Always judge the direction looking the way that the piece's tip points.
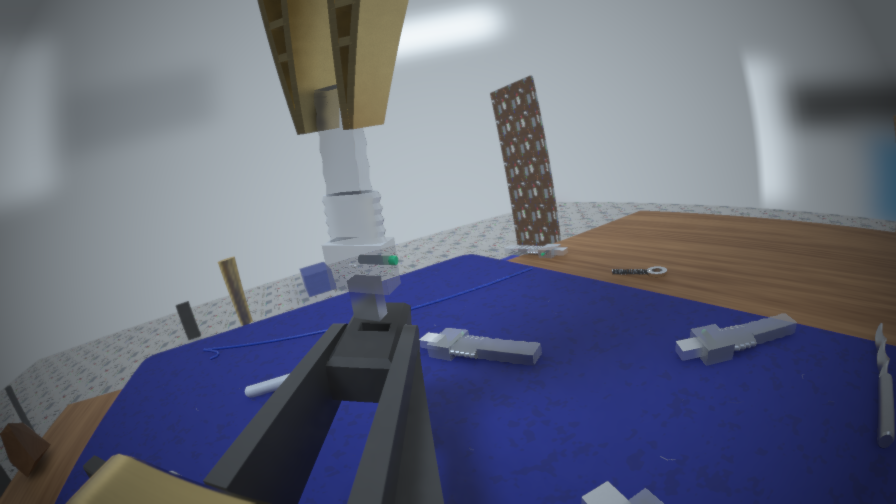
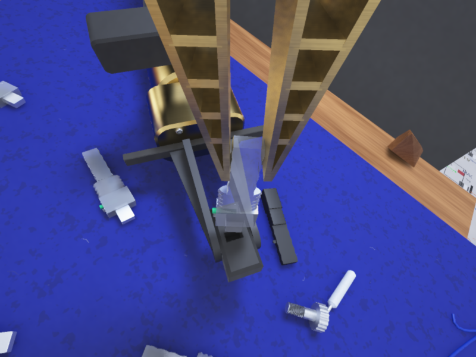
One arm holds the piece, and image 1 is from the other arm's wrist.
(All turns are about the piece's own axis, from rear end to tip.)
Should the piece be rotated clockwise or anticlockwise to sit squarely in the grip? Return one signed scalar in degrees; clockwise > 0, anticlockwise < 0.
+0.1
